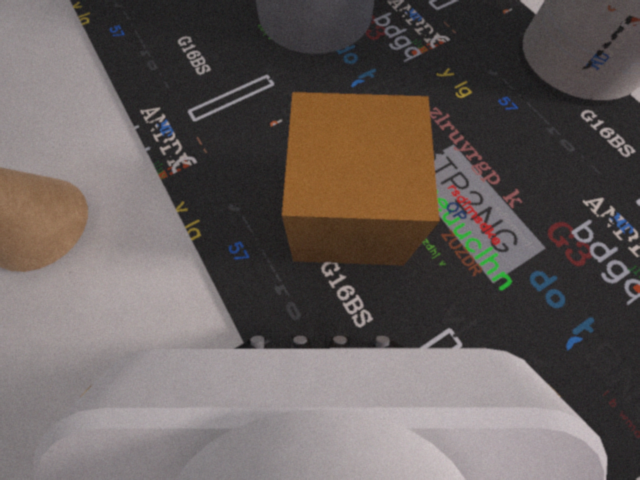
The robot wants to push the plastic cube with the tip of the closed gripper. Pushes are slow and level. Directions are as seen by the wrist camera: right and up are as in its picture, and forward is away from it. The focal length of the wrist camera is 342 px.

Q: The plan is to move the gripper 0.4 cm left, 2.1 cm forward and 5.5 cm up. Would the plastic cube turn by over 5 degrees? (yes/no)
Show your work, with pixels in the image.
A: The push goes from (320, 336) to (312, 208).
In the image, it goes mostly up.
The center of mass is at (353, 187). Projected to the push's height, it's at (351, 200).
The push's line passes left of the center of mass.
Pushing up, left of the center of mass, turns it clockwise.
Answer: yes
